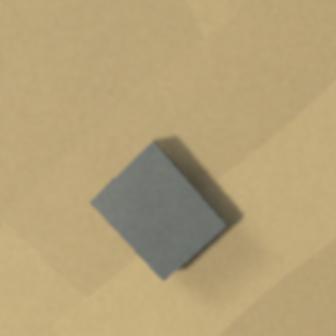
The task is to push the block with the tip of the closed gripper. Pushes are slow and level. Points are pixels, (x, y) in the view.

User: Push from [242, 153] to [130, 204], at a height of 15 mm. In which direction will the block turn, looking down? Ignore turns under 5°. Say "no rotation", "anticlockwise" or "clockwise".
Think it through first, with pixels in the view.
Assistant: In the view, it goes mostly left.
The center of mass is at [158, 210].
The push's line passes above the center of mass.
Pushing left, above the center of mass, turns it counterclockwise.
Answer: anticlockwise
